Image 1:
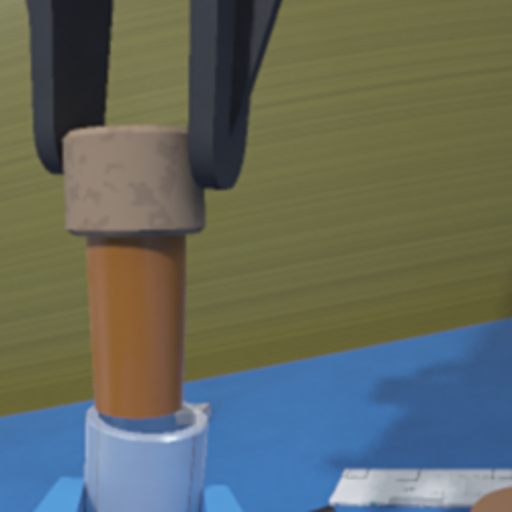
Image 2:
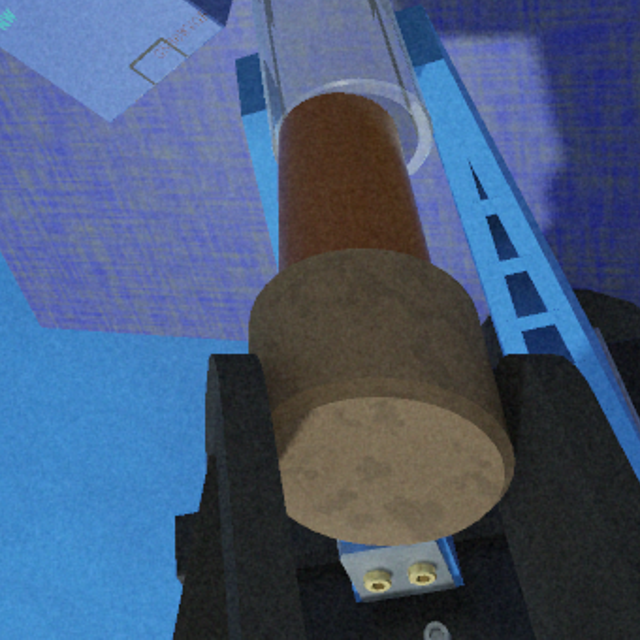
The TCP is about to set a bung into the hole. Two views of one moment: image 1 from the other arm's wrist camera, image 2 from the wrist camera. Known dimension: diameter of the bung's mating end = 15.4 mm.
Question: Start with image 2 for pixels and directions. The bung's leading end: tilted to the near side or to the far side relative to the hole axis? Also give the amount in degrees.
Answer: 4° to the far side
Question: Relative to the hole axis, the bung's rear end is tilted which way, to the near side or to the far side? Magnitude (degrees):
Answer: 4° to the near side
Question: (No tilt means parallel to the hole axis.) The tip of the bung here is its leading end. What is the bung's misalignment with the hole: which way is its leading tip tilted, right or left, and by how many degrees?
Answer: Right, 3 degrees
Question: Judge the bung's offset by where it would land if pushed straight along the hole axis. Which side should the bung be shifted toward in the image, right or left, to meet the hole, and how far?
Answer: Right, 1.7 mm
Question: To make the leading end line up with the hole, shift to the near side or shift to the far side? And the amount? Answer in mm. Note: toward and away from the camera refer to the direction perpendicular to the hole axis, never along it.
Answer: 1.7 mm to the far side
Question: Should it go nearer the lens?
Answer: No
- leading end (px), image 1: (138, 405)
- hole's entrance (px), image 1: (147, 415)
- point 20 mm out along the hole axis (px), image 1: (153, 291)
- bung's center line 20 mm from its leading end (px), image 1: (137, 281)
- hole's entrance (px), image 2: (352, 143)
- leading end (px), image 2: (337, 140)
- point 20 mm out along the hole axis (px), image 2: (384, 273)
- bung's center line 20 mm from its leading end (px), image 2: (353, 264)
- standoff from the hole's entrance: 0.8 mm
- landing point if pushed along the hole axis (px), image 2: (336, 135)
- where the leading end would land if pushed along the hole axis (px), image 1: (138, 410)
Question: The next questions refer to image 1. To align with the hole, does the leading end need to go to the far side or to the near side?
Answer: near side
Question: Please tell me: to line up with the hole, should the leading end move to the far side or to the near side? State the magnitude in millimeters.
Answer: 1.9 mm to the near side
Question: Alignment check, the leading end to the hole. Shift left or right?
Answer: right
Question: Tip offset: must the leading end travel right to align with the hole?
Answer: yes
